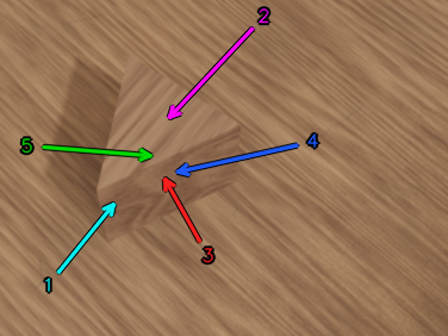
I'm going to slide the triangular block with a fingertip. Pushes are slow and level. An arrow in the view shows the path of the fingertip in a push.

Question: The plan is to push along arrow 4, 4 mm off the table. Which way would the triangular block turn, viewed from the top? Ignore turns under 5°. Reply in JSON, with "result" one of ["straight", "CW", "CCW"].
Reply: {"result": "CW"}
